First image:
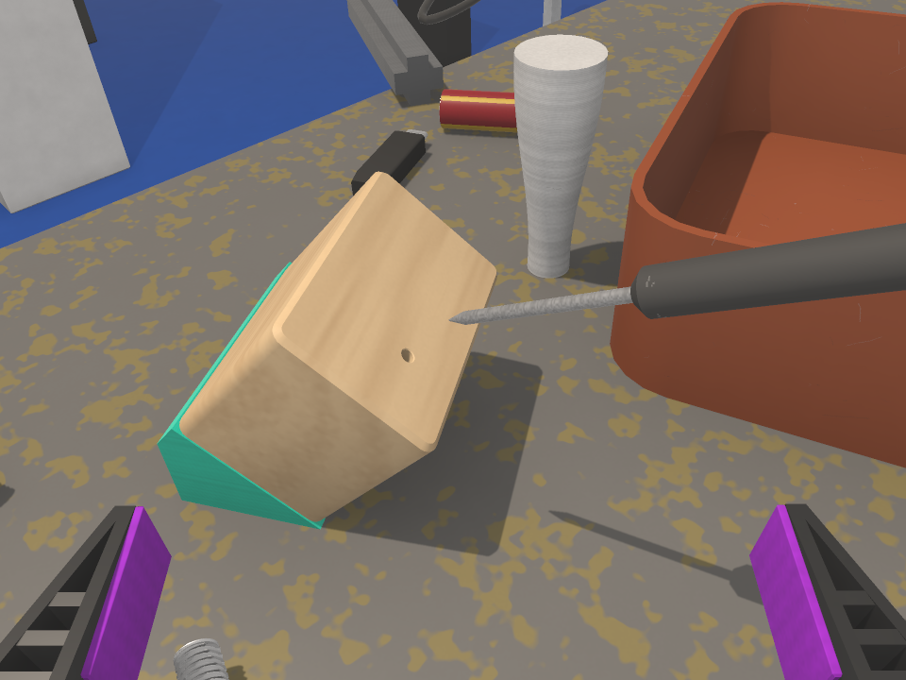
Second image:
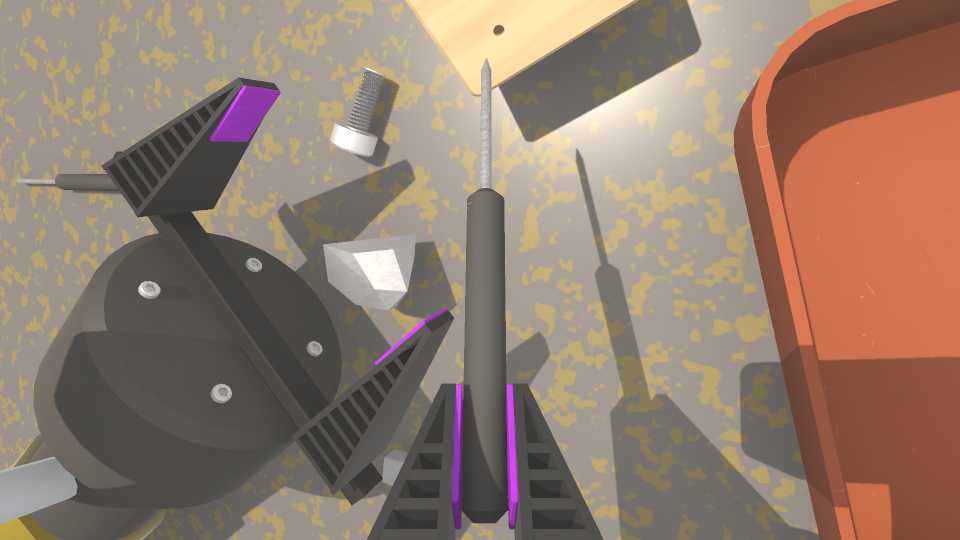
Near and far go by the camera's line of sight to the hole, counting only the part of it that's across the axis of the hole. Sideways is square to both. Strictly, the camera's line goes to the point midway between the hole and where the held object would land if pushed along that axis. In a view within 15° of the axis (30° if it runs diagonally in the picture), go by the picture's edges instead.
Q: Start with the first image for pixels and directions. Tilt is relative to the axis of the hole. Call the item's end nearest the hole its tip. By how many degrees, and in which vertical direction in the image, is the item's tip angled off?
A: 22° up
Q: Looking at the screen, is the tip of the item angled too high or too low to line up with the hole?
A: Too high
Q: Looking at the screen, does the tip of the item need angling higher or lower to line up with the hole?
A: Lower
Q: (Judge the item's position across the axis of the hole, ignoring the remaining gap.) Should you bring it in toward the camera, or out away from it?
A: Out away from it
